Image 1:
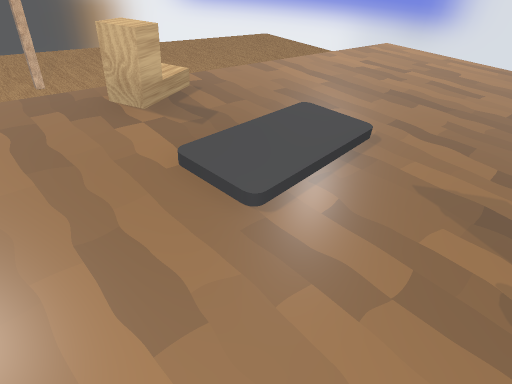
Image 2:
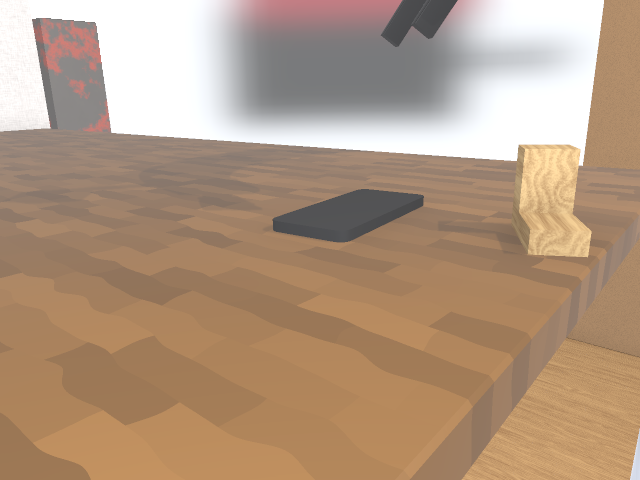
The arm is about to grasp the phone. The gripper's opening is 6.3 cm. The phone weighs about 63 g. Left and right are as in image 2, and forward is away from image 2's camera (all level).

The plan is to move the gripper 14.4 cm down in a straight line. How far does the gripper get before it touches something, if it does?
About 13.0 cm
